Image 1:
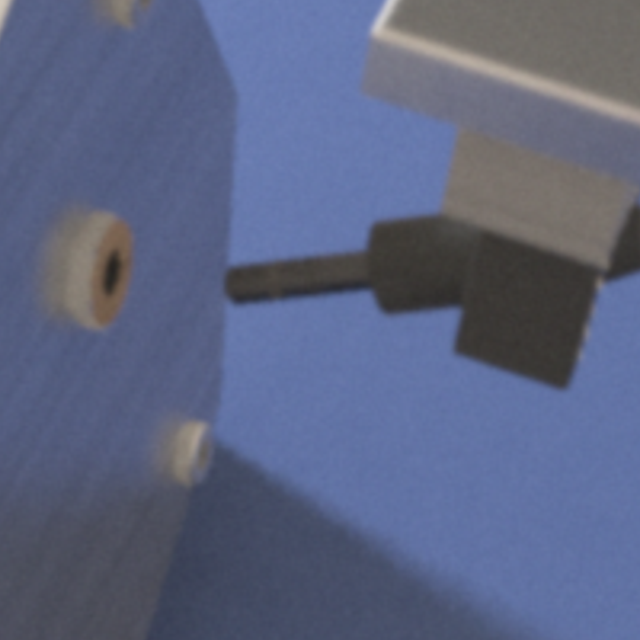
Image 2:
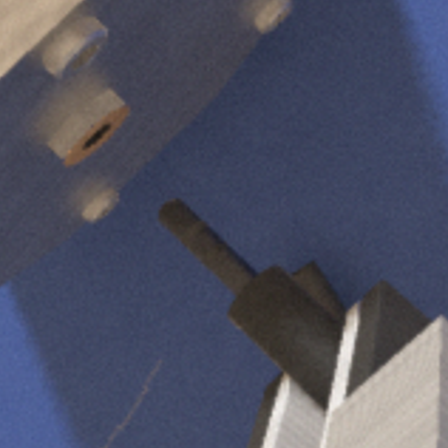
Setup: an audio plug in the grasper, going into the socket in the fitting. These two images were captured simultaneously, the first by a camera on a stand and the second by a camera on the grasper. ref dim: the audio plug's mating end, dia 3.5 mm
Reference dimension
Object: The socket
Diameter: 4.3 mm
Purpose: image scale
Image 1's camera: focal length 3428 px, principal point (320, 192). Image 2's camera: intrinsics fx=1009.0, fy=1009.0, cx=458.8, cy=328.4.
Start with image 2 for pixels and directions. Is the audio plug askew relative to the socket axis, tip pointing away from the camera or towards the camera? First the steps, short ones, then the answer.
If it were straight, the audio plug would be seen about 83° from end-on
It's seen about 67° from end-on
Its back end leans 83 - 67 = 16° towards the camera, so its tip points away from the camera
Final answer: away
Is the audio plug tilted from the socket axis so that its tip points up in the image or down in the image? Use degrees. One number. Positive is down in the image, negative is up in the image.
1
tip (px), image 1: (228, 286)
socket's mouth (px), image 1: (111, 273)
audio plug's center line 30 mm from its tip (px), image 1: (565, 246)
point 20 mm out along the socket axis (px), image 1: (329, 311)
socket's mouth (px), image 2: (96, 135)
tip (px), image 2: (166, 207)
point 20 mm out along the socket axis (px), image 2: (227, 265)
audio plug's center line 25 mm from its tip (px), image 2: (325, 359)
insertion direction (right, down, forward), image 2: [-0.69, -0.71, -0.16]
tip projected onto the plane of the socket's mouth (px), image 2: (94, 135)
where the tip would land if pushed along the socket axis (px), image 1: (111, 265)
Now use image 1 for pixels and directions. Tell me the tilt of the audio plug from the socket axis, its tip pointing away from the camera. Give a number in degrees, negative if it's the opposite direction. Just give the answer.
4
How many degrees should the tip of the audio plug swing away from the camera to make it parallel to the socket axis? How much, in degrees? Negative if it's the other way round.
-4
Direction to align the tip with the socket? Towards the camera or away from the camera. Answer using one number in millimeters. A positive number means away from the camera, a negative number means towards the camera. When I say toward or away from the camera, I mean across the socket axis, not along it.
0.3
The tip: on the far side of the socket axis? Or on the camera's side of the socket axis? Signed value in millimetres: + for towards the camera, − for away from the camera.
0.3
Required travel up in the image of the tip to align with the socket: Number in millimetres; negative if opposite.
-0.6
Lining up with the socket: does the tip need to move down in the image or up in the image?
down
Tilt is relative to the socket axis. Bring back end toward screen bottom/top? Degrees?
Toward screen bottom, 15°
